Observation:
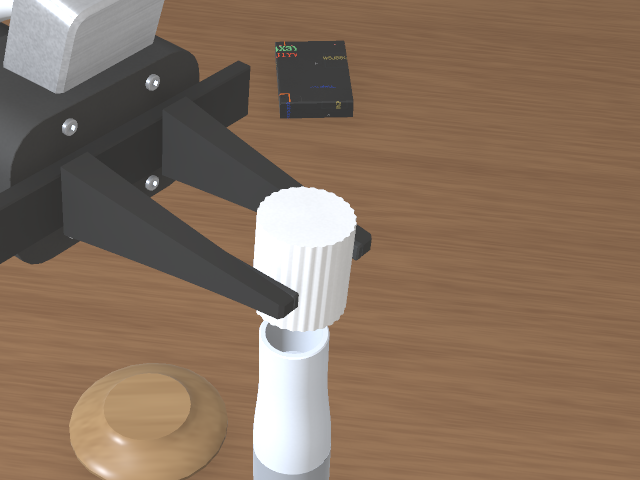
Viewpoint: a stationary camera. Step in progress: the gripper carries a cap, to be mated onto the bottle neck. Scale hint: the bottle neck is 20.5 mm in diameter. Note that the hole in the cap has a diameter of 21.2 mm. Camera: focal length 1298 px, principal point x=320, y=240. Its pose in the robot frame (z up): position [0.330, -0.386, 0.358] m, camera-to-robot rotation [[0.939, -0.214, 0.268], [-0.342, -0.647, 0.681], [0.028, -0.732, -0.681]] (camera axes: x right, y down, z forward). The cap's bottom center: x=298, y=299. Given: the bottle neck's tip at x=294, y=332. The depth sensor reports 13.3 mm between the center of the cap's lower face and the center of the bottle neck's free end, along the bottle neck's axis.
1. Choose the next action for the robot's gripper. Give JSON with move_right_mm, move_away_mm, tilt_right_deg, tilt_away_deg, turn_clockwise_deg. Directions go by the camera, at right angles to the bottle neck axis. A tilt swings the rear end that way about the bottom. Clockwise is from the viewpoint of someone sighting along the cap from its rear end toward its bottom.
{"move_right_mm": -1.1, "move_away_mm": -0.2, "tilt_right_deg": -3, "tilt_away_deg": -5, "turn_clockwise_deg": 0}
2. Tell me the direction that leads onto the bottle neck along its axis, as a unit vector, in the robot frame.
[0.00, 0.00, -1.00]
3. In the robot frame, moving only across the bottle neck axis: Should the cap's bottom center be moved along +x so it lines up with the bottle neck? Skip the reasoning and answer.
no
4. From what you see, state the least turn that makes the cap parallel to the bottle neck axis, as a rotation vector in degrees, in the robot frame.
[3, -5, 0]
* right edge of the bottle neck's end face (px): x=328, y=332
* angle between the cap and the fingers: 90.0°
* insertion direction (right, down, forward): [-0.03, 0.73, 0.68]
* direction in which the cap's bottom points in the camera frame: [-0.08, 0.78, 0.62]
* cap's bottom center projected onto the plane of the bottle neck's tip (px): x=297, y=331
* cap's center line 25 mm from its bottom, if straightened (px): x=300, y=234
